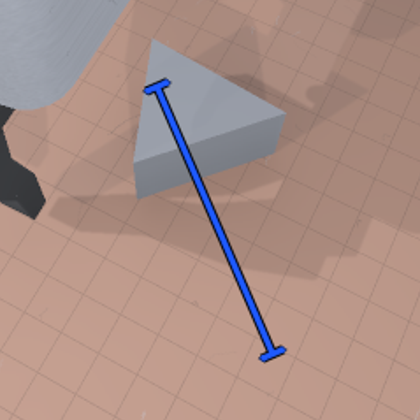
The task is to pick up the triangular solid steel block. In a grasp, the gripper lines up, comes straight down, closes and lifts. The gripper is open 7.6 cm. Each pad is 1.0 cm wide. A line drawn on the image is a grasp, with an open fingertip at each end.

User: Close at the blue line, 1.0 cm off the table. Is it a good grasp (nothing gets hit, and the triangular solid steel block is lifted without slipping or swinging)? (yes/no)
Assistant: no
